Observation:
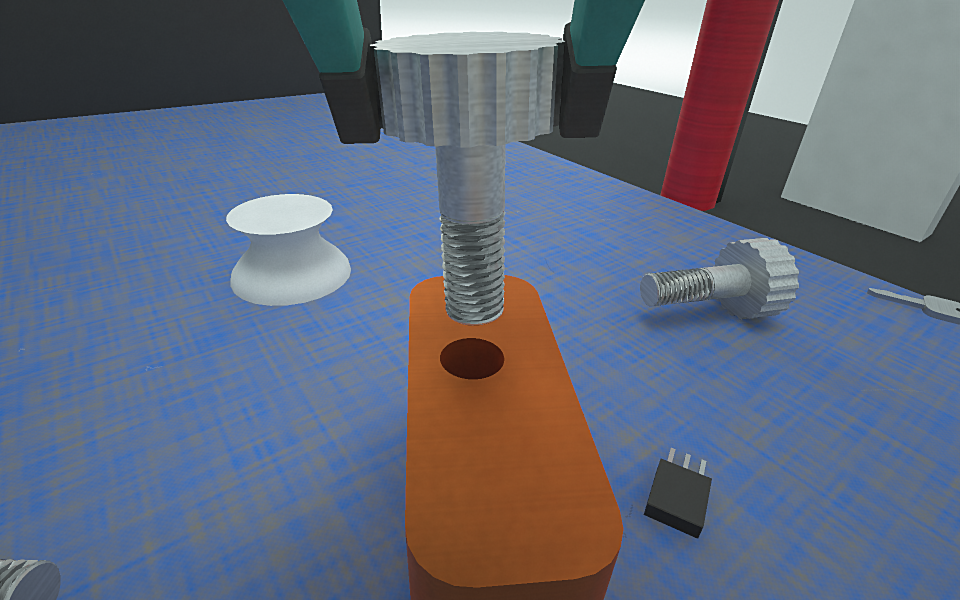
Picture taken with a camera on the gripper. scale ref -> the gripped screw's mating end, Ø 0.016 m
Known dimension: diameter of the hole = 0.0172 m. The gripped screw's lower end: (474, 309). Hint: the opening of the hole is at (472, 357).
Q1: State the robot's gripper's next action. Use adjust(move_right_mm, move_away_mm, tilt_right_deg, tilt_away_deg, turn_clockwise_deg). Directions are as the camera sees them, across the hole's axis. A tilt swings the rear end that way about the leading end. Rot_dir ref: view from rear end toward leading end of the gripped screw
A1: adjust(-0.3, -7.9, 3, 0, 0)
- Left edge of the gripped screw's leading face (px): (447, 310)
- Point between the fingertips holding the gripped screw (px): (469, 117)
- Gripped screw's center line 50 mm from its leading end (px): (469, 117)
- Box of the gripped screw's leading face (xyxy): [447, 295, 501, 325]
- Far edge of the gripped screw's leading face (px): (475, 295)
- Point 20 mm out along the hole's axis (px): (474, 294)
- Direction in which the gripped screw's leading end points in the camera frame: [0.02, 0.84, 0.54]
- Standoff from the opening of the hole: 0.0101 m
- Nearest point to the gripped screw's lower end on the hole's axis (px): (473, 327)
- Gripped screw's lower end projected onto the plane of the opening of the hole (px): (473, 339)
